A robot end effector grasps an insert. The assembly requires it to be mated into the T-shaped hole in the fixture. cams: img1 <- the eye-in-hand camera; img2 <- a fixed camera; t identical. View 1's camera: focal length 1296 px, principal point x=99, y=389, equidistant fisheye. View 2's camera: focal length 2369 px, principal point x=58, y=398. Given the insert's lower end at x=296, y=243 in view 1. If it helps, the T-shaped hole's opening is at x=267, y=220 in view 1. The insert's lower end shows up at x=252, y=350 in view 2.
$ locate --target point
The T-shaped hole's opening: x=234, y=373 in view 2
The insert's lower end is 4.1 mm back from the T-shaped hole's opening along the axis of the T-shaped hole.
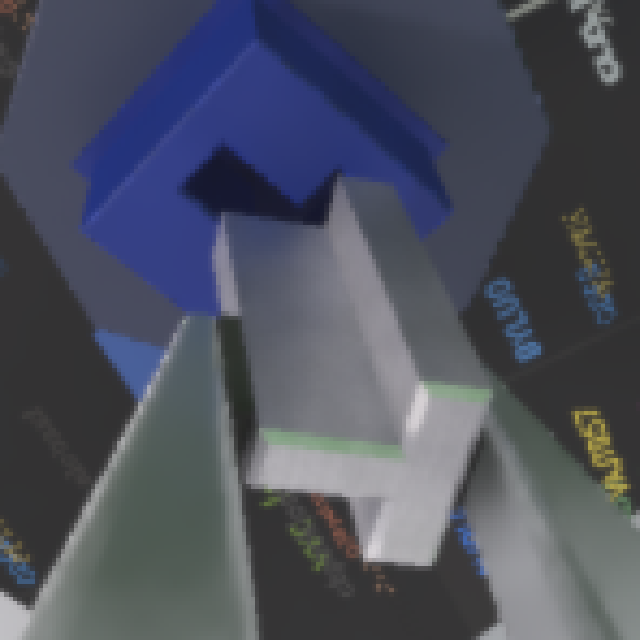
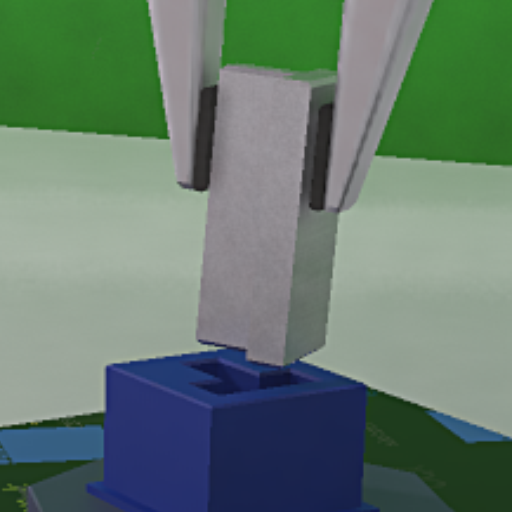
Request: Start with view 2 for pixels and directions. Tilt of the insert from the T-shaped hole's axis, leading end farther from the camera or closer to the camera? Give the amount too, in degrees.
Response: 0°
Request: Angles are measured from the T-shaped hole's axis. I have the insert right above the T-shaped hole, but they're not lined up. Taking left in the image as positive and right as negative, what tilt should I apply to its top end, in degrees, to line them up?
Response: 3°
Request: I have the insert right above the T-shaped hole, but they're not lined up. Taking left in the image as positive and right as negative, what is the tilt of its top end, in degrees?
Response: -3°
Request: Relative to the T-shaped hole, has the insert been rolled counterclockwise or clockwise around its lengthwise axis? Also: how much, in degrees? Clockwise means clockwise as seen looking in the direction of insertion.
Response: 31° counterclockwise
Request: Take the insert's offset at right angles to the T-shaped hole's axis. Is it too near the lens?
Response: Yes
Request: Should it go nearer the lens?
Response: No
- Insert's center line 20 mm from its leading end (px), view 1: x=321, y=332
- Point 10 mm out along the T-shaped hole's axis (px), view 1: x=271, y=260
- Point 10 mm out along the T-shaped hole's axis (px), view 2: x=236, y=311
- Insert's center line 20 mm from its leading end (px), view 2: x=264, y=223
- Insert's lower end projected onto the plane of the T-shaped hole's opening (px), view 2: x=251, y=376
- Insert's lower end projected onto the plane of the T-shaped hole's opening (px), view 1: x=293, y=227
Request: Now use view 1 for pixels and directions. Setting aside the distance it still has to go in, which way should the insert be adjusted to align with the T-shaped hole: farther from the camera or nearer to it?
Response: Nearer
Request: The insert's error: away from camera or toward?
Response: Away from the camera.
